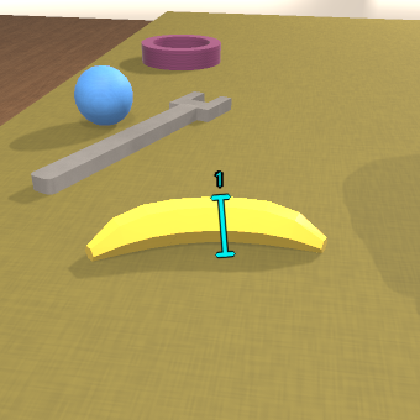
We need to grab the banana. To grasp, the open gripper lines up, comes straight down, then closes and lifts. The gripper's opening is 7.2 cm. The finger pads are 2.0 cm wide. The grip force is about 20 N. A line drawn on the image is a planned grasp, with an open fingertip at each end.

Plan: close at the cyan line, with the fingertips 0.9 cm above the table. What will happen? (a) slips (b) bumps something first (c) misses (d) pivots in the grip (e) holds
e
